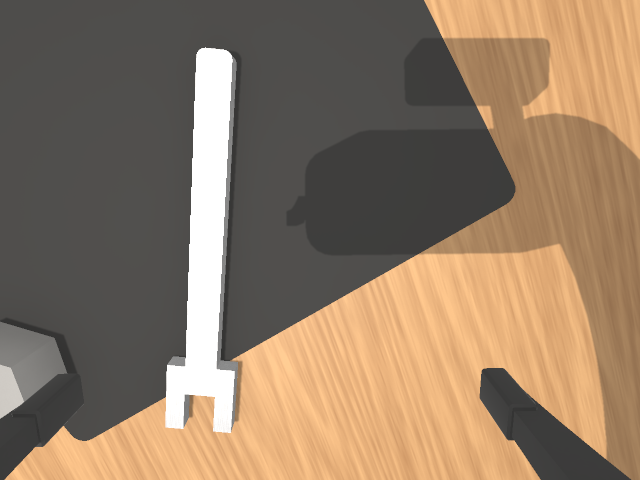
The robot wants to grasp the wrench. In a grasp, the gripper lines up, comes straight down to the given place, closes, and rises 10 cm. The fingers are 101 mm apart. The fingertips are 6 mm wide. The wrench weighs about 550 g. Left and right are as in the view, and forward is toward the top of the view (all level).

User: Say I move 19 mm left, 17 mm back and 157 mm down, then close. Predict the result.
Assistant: A finger hits the wrench on the way in.

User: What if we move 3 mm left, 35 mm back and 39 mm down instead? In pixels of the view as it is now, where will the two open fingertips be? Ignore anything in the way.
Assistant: (147, 415) and (422, 411)

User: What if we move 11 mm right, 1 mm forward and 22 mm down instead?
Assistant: (158, 343) and (485, 339)

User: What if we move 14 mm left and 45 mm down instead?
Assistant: (115, 319) and (392, 315)

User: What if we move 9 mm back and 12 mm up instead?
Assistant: (58, 452) and (496, 447)
